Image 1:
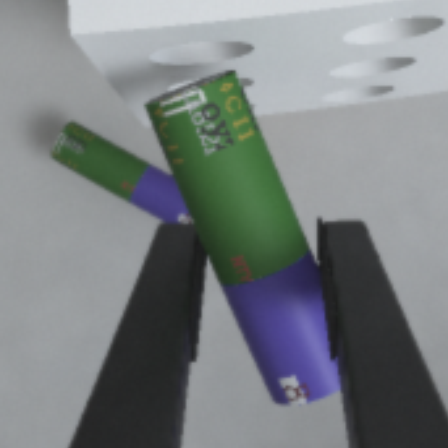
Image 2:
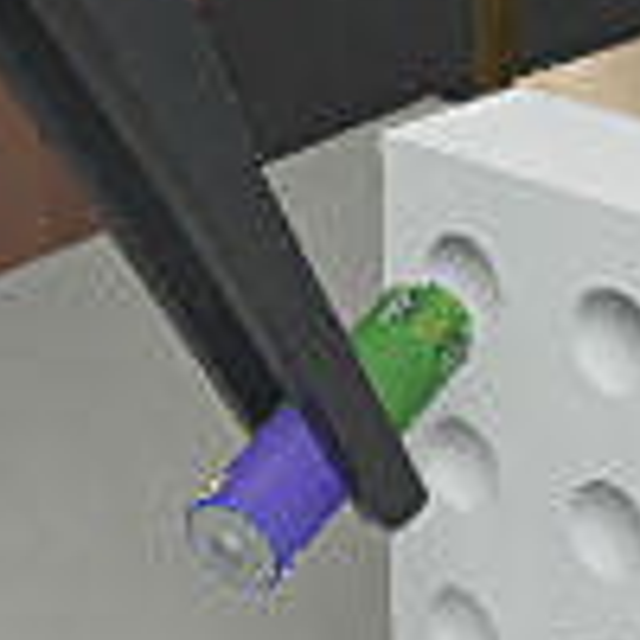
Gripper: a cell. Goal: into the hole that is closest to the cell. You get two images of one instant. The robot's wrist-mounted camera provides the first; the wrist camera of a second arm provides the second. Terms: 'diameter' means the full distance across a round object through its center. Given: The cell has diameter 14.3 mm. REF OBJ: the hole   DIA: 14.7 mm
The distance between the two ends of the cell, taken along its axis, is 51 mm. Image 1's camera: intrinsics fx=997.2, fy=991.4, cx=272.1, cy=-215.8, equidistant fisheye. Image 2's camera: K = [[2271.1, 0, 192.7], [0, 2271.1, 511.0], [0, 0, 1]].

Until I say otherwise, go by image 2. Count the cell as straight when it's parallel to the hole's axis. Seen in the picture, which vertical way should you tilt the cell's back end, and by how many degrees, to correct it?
Up, 19.9°
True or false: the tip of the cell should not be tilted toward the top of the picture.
True
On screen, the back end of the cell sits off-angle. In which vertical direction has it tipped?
Down
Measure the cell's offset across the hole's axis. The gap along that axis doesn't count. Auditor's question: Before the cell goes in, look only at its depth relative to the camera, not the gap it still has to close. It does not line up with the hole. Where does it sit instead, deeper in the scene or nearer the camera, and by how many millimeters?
Deeper in the scene, 4.4 mm
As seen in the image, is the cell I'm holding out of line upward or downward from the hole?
downward
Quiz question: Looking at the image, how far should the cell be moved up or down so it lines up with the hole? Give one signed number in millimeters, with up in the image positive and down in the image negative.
+2.7 mm
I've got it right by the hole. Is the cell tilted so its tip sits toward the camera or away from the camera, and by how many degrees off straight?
Tip away from the camera, 6.6°
